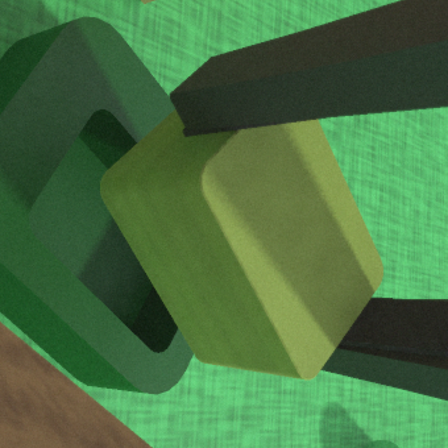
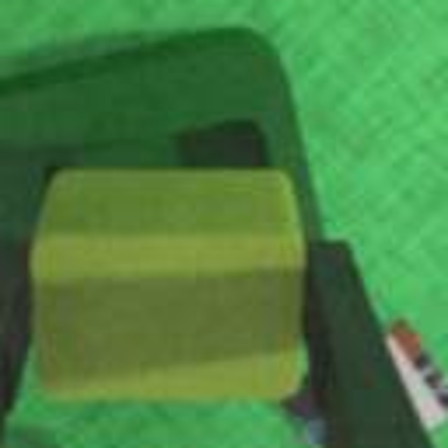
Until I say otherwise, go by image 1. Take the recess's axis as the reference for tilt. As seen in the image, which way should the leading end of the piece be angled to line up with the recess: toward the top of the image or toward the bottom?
bottom
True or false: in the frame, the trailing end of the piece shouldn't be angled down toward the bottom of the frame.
True
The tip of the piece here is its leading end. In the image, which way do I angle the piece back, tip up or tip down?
Tip down
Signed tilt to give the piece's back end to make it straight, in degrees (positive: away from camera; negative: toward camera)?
+4°
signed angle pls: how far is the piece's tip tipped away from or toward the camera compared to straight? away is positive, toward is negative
+4°
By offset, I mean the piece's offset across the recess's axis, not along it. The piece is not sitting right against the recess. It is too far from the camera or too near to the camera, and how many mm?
Too far from the camera, by 1 mm.
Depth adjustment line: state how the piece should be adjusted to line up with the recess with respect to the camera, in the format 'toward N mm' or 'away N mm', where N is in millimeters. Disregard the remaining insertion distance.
toward 1 mm
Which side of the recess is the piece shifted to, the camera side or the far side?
The far side, 1 mm.
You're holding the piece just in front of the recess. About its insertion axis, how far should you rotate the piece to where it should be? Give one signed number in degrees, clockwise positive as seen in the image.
-13°
